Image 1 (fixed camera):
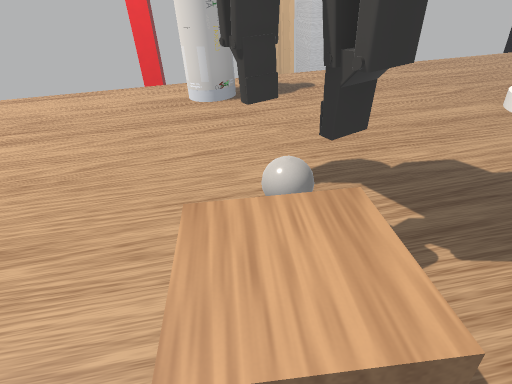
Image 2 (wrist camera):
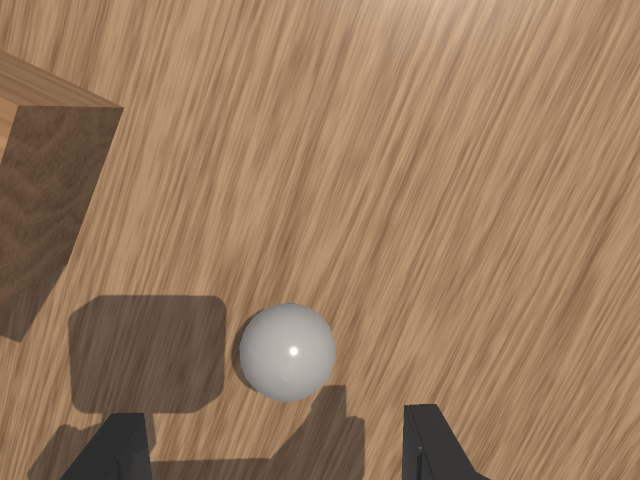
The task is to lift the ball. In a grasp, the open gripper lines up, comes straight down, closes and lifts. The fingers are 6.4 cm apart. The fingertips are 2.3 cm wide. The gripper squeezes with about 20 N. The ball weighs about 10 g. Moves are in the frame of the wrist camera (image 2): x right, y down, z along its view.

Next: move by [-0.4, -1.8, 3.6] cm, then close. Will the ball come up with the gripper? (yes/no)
yes
